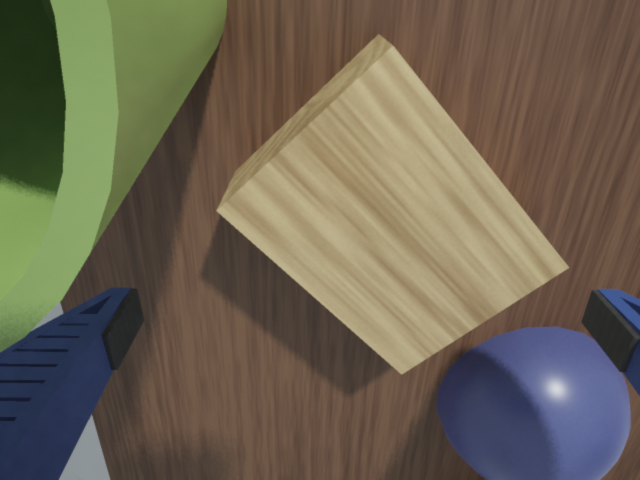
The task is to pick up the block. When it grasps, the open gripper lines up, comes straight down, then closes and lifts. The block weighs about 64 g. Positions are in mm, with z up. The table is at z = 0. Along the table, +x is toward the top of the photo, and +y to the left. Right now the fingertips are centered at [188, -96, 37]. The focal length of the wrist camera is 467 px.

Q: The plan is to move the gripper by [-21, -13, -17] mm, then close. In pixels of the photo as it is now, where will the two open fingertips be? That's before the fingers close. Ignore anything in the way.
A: [216, 326] and [582, 328]

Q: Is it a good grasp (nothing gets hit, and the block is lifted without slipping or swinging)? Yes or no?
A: No
